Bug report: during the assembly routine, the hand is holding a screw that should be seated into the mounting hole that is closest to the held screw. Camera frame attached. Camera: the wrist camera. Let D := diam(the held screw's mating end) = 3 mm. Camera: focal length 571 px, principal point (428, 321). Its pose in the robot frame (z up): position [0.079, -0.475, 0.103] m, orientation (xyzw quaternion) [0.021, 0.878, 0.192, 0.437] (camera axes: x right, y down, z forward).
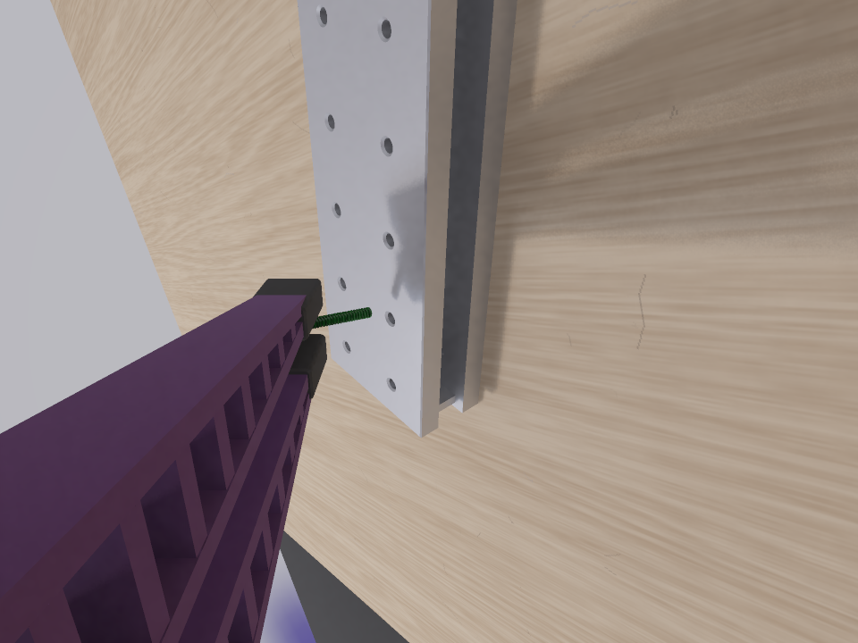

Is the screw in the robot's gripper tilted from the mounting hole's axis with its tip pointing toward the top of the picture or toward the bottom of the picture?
down
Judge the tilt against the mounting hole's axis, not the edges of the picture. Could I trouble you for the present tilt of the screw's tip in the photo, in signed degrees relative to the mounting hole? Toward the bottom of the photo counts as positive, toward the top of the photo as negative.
+10.3°
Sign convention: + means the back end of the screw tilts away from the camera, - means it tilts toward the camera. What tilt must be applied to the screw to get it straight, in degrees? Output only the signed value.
+4.8
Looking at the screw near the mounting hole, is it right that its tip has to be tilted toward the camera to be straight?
Yes
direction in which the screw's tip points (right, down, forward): [0.77, -0.17, 0.61]
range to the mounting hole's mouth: 16.0 cm
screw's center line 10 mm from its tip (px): (336, 318)
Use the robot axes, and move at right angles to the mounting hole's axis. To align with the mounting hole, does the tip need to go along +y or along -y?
+y
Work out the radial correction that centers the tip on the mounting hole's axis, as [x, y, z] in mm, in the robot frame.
[2.0, 4.9, 0.0]
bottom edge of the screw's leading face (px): (370, 317)
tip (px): (369, 312)
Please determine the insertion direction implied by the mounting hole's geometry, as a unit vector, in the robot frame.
[0.00, 0.00, -1.00]
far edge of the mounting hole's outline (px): (387, 320)
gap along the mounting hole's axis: 7.0 mm
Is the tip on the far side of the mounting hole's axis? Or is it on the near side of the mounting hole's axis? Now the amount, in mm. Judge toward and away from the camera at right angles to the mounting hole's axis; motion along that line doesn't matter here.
3.6 mm to the near side
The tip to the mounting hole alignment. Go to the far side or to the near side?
far side
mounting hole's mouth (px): (390, 319)
